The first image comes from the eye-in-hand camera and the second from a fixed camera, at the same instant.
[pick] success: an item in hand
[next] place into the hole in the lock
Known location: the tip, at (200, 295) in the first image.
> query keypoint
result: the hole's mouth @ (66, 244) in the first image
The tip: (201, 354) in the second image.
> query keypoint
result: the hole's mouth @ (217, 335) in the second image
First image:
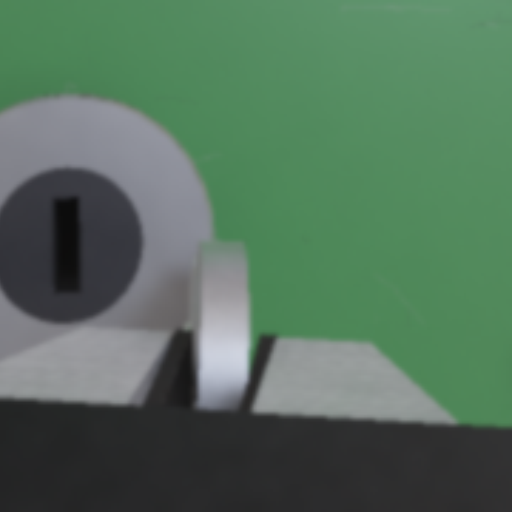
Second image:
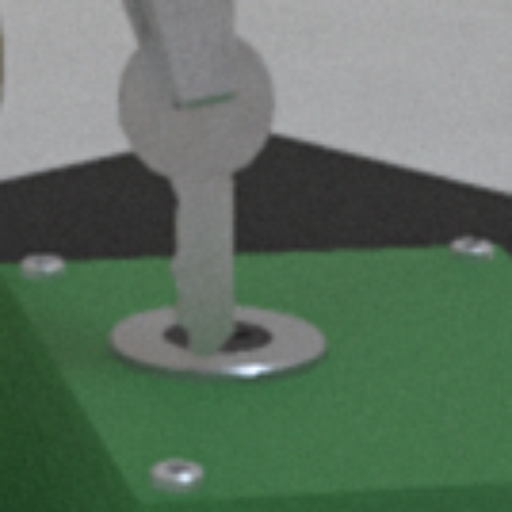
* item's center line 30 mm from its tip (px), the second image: (196, 117)
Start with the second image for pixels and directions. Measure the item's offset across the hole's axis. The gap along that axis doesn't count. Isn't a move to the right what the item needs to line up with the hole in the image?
Yes
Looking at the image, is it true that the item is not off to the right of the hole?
Yes
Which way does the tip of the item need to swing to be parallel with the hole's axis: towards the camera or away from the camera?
away
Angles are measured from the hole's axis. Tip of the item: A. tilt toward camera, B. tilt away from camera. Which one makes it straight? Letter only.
B
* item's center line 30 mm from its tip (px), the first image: (214, 374)
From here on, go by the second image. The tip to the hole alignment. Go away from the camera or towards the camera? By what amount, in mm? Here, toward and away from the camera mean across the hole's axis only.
away, 13.0 mm
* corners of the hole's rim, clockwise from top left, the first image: (52, 197), (80, 196), (81, 292), (53, 293)
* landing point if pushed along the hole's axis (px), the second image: (200, 367)
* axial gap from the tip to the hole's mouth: 1.6 mm
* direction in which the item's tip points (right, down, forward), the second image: [0.02, 0.97, 0.26]
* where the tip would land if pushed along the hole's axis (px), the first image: (199, 293)
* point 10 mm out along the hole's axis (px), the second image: (220, 260)
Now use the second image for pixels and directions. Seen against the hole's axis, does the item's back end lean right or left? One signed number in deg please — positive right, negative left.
-2.6
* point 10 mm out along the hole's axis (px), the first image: (64, 257)
